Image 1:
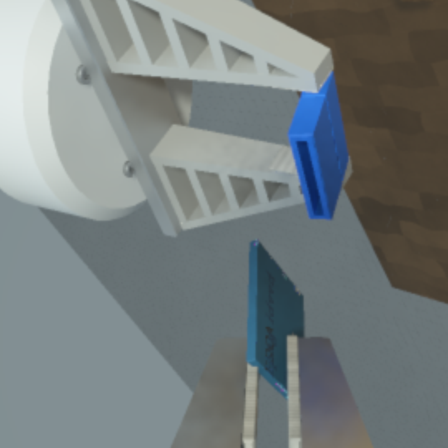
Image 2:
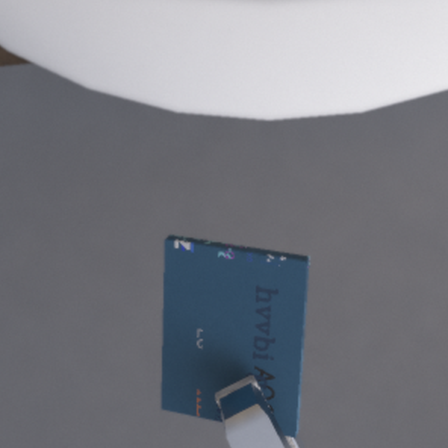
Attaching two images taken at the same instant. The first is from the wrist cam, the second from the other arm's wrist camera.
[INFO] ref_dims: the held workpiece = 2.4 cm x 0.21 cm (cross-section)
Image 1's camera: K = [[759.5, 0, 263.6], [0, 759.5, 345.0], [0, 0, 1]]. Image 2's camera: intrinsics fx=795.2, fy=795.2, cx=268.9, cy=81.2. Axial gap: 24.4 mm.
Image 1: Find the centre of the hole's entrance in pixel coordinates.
(310, 180)
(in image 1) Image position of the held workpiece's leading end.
(277, 269)
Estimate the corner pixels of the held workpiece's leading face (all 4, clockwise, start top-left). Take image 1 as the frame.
(249, 241), (257, 238), (303, 295), (296, 297)
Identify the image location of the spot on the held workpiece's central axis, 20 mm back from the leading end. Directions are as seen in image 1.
(277, 340)
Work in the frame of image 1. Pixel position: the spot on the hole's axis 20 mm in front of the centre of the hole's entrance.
(292, 240)
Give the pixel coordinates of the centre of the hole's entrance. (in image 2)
(269, 96)
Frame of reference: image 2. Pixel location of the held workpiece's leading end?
(236, 247)
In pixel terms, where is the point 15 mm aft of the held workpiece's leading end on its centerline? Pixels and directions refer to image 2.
(232, 330)
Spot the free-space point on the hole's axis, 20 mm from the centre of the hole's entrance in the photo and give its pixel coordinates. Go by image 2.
(269, 216)
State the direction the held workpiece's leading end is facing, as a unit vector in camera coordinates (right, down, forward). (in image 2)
[0.05, -0.97, -0.22]
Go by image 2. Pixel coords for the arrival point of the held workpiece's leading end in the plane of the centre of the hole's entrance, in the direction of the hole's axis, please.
(236, 96)
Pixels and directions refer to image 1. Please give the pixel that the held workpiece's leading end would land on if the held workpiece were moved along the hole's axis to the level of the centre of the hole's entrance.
(301, 196)
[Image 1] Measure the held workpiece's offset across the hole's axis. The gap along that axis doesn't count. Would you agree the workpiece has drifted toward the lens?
No
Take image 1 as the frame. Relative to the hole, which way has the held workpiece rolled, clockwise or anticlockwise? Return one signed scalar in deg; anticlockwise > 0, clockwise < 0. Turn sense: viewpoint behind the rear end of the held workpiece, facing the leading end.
14
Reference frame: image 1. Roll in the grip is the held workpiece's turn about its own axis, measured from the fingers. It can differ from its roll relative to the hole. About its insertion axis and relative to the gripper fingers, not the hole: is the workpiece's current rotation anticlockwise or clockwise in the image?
anticlockwise
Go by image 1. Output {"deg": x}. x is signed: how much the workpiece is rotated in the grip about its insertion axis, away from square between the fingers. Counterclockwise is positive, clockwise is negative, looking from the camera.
{"deg": 26}
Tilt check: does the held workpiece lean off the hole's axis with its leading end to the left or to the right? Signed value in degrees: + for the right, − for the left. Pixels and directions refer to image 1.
-14
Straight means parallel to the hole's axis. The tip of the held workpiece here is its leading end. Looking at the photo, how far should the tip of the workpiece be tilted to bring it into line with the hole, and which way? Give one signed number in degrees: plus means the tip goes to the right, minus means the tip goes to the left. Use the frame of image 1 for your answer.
14°
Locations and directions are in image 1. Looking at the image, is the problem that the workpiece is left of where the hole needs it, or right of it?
It's left of it.
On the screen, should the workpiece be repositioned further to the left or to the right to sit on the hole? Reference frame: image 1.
It should be repositioned further to the right.
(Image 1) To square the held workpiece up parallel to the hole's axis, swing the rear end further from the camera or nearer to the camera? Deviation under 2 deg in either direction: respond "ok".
further
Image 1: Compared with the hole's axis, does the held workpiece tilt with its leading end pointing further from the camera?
yes
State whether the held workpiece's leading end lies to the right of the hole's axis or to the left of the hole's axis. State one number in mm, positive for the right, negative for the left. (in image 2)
-5.5
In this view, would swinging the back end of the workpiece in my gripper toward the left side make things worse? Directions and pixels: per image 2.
Yes
